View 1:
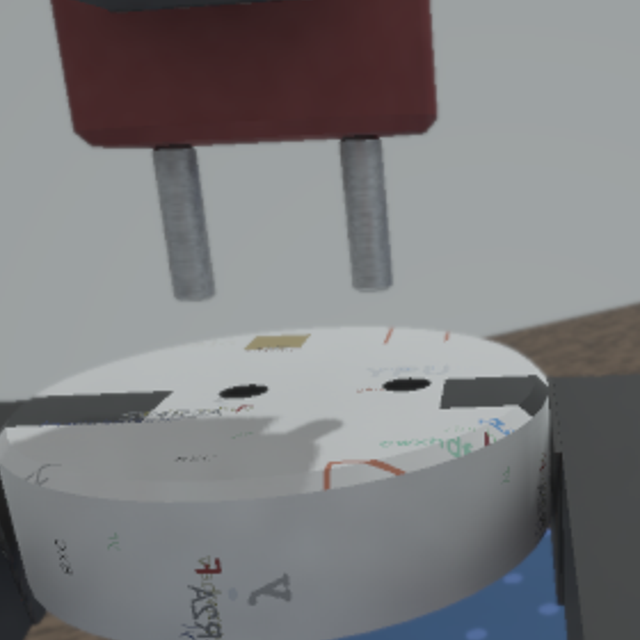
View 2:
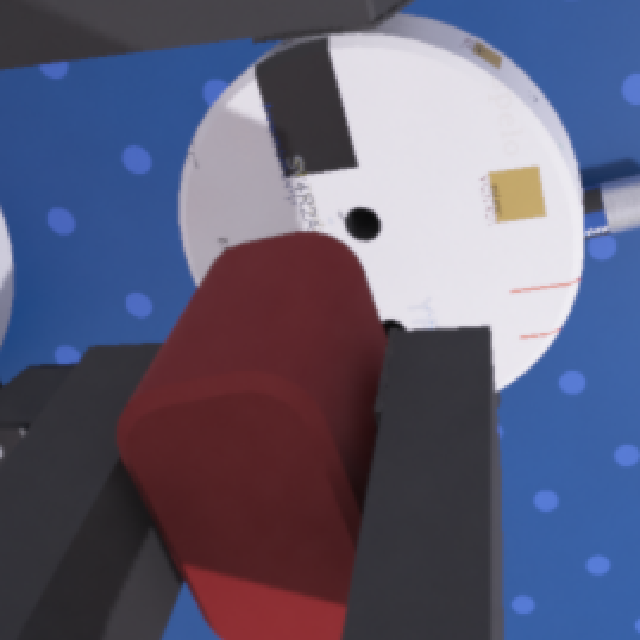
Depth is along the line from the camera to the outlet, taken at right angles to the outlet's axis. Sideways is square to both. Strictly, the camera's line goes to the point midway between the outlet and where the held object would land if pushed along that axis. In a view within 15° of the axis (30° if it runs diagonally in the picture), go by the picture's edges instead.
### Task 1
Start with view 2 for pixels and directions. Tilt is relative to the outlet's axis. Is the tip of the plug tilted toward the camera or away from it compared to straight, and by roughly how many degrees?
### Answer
Away from the camera, 2°
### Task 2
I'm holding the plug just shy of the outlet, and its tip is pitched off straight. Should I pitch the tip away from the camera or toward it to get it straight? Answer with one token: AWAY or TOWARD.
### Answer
TOWARD
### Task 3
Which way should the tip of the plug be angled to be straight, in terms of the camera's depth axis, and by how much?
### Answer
Toward the camera, 2°
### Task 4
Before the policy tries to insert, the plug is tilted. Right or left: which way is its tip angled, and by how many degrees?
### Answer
Left, 3 degrees
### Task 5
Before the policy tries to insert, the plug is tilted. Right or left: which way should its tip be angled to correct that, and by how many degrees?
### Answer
Right, 3 degrees
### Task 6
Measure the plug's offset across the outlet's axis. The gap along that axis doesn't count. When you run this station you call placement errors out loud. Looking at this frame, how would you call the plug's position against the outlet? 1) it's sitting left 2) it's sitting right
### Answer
1
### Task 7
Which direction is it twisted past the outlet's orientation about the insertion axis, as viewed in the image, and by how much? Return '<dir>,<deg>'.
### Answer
counterclockwise,3
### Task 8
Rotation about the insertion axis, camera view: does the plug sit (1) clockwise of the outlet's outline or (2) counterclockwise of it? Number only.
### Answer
2
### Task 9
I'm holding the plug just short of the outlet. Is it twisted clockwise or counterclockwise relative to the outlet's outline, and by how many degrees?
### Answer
Counterclockwise, 3 degrees.
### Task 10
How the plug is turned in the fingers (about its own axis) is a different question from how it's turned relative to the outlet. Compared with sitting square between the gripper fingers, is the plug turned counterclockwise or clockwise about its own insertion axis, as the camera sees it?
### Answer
Counterclockwise
